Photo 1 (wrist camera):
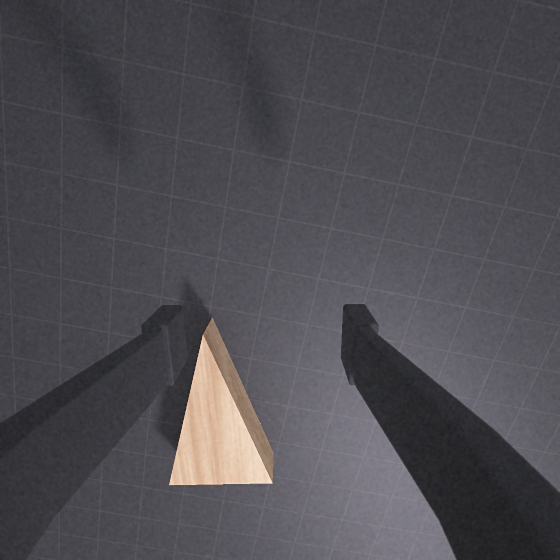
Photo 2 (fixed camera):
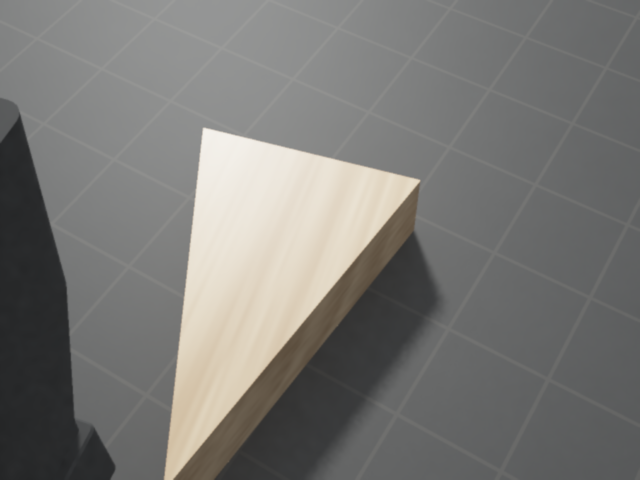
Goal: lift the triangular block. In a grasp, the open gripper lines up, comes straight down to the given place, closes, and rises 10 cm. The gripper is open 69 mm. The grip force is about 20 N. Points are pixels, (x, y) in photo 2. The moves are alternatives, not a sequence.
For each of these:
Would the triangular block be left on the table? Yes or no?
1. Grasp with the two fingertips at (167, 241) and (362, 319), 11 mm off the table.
No
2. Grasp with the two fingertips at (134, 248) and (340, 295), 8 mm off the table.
Yes
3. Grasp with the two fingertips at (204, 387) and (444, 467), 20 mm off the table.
Yes
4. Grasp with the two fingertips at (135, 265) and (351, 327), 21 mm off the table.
No
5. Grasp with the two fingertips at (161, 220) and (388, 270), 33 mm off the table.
Yes
